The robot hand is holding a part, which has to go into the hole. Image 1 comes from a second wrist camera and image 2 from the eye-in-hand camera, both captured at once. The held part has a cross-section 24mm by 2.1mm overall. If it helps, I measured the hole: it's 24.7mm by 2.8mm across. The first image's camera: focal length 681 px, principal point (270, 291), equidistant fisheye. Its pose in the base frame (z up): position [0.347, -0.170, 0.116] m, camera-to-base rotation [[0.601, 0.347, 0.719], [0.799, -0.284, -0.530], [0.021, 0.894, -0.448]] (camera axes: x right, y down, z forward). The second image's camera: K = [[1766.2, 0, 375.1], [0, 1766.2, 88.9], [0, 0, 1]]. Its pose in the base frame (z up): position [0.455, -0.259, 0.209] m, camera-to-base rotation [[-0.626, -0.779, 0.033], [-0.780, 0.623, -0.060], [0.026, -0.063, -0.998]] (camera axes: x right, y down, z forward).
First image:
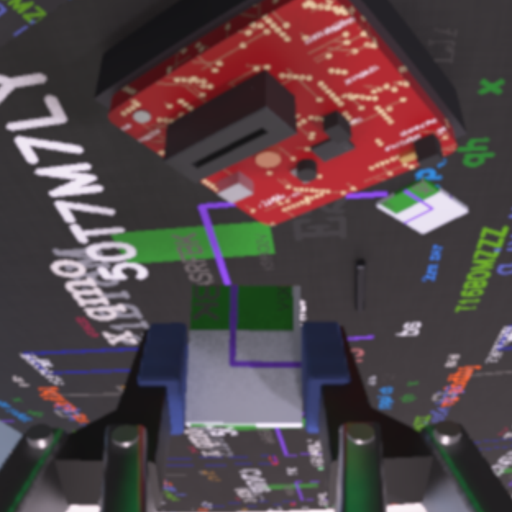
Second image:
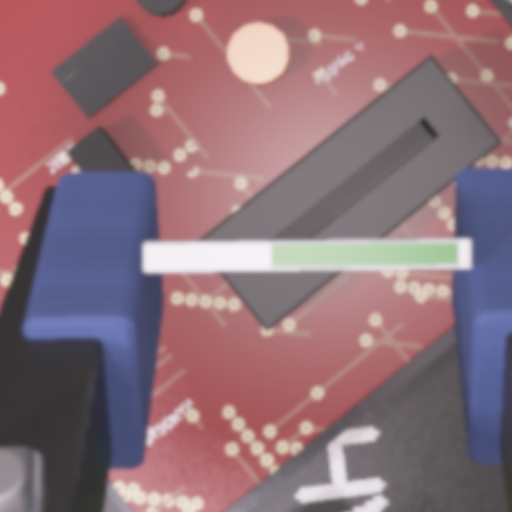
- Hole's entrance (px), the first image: (228, 148)
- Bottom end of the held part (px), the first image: (246, 286)
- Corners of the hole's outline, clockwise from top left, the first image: (190, 164), (262, 127), (269, 132), (197, 168)
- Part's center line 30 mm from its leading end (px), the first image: (243, 416)
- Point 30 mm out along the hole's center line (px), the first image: (226, 245)
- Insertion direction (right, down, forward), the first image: [-0.02, -0.89, 0.45]
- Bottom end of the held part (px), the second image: (304, 251)
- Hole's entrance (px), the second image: (349, 192)
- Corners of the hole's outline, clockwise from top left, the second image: (258, 249), (424, 116), (439, 135), (273, 268)
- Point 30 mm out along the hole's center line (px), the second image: (352, 190)
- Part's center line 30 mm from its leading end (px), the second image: (308, 255)
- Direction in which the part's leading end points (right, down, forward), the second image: [-0.05, 0.08, 1.00]
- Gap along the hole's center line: 43.9 mm
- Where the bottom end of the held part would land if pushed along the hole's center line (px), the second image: (309, 240)
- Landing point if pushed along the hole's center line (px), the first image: (245, 135)

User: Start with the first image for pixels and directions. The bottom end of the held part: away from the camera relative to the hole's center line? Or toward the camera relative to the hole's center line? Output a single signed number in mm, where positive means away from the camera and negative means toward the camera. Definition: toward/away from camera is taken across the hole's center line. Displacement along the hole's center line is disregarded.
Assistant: -5.7

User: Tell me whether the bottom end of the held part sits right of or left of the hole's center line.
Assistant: Right

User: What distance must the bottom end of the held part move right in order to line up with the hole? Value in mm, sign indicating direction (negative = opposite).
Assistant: -4.5

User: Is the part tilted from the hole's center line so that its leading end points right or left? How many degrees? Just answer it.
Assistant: Right, 1°

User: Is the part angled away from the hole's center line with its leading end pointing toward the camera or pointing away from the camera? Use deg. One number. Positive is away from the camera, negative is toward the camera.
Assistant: -1

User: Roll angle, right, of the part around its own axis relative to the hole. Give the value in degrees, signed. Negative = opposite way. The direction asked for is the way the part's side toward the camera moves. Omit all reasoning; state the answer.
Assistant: 38

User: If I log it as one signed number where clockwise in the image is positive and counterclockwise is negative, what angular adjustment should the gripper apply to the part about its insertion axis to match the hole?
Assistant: -38°
